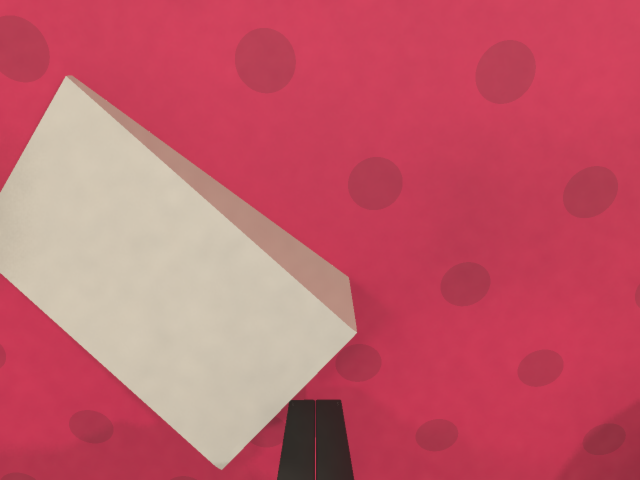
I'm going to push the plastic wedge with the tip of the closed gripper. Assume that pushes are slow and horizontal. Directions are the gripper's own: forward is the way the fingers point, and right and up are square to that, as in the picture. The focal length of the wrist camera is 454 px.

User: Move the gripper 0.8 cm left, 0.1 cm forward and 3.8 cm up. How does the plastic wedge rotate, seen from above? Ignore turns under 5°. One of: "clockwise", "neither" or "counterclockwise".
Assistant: counterclockwise

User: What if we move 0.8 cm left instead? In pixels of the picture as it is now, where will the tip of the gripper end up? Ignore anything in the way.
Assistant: [291, 413]

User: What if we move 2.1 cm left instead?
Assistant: [248, 413]

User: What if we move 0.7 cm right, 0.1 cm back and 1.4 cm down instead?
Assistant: [336, 447]
